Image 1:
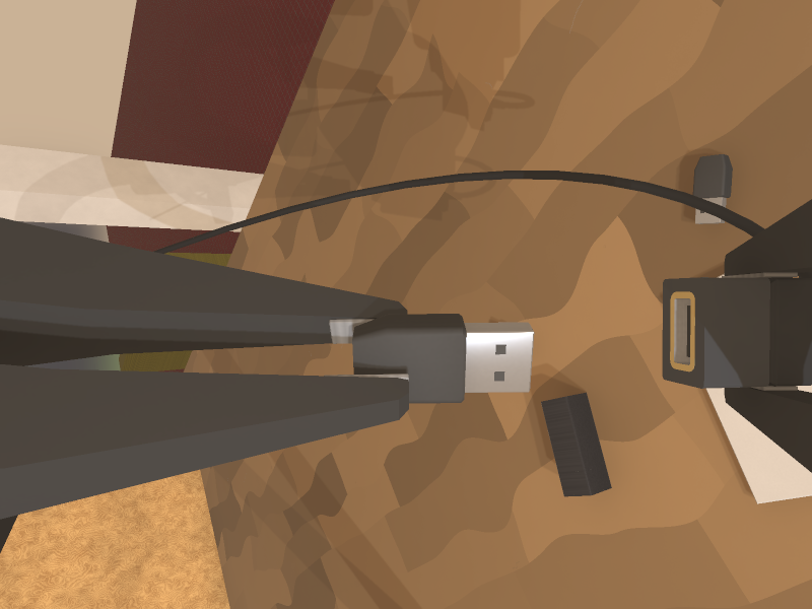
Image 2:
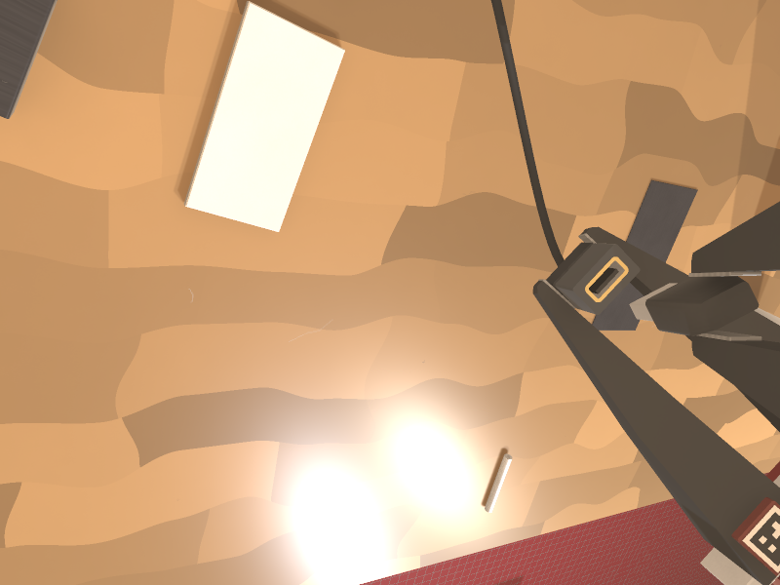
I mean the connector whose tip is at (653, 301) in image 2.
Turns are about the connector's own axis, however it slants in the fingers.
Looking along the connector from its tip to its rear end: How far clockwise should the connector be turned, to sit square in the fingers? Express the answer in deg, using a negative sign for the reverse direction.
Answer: -27
